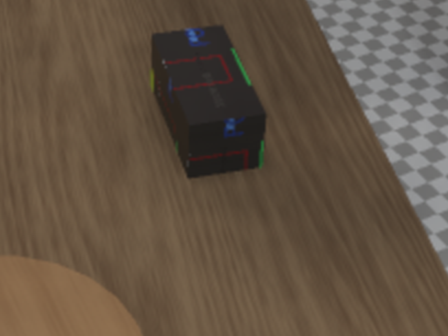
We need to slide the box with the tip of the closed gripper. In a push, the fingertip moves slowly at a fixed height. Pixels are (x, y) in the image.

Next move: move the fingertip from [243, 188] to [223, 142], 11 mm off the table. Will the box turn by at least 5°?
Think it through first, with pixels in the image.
In the image, it goes mostly up.
The center of mass is at [205, 99]. Projected to the push's height, it's at [205, 106].
The push's line passes through the center of mass.
Pushing up, through the center of mass, slides it with almost no turn.
Answer: No
